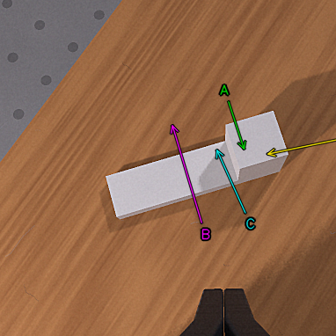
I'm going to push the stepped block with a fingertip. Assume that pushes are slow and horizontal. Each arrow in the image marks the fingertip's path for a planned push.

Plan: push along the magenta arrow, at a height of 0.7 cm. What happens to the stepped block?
It slides, and turns clockwise by about 55° (seen from above).
